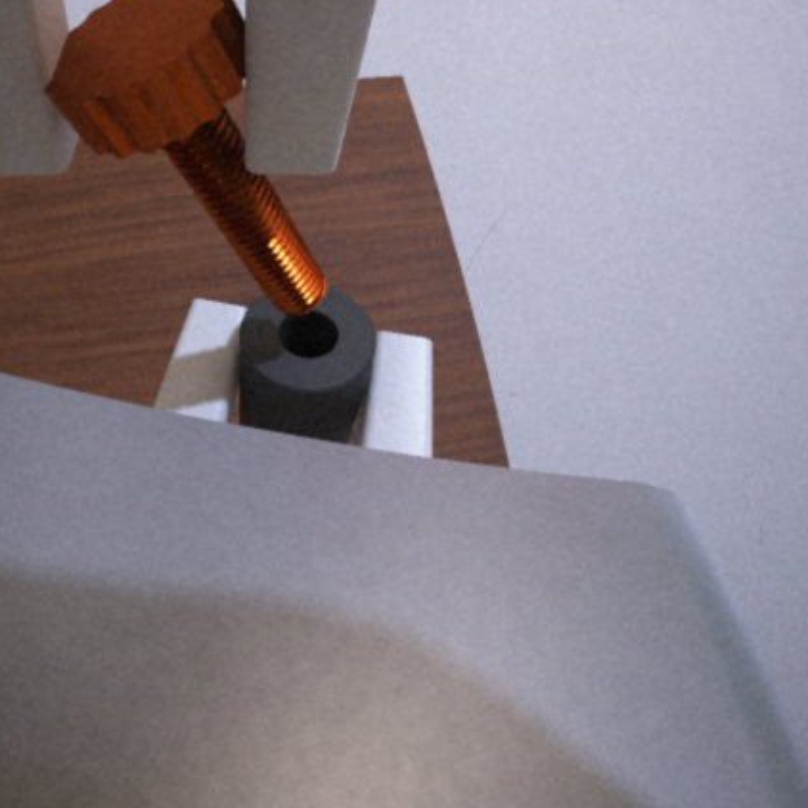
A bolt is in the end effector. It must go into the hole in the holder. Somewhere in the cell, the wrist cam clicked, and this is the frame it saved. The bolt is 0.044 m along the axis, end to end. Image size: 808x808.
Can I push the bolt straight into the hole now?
Not yet. Tilt the bolt's tail end 23 deg right and 9 deg away from the camera, pivoting on its tip. Shift the bolt 1.9 mm right. Then push it straight in.
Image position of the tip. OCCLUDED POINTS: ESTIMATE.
[299, 292]
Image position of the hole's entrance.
[308, 333]
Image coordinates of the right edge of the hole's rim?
[338, 337]
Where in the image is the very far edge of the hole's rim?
[311, 309]
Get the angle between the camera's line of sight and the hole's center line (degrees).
37
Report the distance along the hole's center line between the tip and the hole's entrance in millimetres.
8.9 mm
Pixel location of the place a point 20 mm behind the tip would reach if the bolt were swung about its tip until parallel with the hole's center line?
[311, 177]
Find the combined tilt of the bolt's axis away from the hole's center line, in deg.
25
